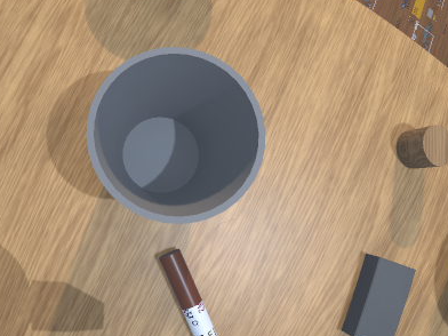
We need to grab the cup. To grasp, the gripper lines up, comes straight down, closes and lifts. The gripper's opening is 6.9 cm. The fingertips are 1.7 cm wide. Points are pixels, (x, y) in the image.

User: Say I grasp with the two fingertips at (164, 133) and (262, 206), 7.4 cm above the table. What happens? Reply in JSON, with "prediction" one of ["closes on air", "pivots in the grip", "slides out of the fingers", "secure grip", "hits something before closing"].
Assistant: {"prediction": "secure grip"}
